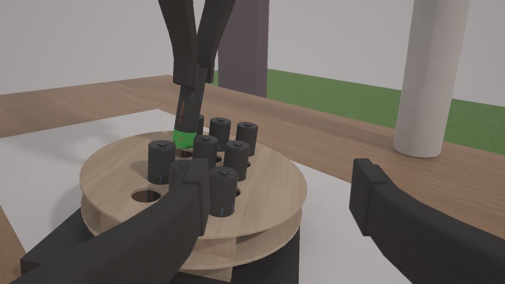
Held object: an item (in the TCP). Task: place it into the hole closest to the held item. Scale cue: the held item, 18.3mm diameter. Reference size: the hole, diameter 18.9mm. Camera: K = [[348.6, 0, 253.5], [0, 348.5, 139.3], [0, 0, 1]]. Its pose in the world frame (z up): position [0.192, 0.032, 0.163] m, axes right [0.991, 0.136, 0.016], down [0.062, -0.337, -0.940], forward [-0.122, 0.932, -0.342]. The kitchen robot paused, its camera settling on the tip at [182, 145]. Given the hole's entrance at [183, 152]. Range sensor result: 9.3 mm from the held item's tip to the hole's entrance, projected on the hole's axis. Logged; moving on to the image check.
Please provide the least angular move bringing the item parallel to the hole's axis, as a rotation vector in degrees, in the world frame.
[7, -4, -1]
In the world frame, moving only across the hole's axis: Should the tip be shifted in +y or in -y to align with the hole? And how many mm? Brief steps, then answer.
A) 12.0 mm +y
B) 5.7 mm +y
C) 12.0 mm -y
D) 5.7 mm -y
Move right ≈ 0.6 mm, along [0.95, 0.30, -0.11]
Move away from the camera ≈ 5.8 mm, along [-0.29, 0.96, 0.03]
y: 0.6 × 0.3 + 5.8 × 0.96 = 5.7 mm
So: B
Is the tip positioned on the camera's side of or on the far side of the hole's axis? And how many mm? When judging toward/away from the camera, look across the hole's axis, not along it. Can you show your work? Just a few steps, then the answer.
Tip at [182, 145], hole at [183, 152]
Gap along the axis ≈ 9.3 mm
Pushed straight in, it lands at [182, 155]
Its miss has a component of 2.9 px towards the camera
Scale that way ≈ 0.49 px/mm
Offset = 2.9 / 0.49 = 5.9 mm
So: Camera's side, 5.9 mm
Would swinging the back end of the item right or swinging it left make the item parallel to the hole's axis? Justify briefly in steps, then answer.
Tip at [182, 145]
30 mm back along its center line: [188, 109]
If it were straight, that would be at [185, 110]
The difference has a component of 3.7 px right
At about 1.29 px/mm, that's 3.7 / 1.29 = 2.9 mm
Its back end leans asin(2.9 / 30) = 6° that way, so its tip points left
So: Left
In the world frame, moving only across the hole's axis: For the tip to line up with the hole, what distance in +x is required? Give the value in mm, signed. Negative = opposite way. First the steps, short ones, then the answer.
Move right ≈ 0.6 mm, along [0.95, 0.30, -0.11]
Move away from the camera ≈ 5.8 mm, along [-0.29, 0.96, 0.03]
x: 0.6 × 0.95 + 5.8 × -0.29 = -1.1 mm
So: -1.1
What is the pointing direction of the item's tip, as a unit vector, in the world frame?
[-0.18, -0.12, -0.98]
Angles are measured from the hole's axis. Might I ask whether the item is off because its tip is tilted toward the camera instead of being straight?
Yes
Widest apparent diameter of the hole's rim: 23 px
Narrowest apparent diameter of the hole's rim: 9 px
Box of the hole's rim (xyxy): [171, 148, 194, 157]
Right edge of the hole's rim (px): [194, 153]
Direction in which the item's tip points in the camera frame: [-0.21, 0.95, 0.24]
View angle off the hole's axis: 66°
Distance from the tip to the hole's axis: 5.9 mm
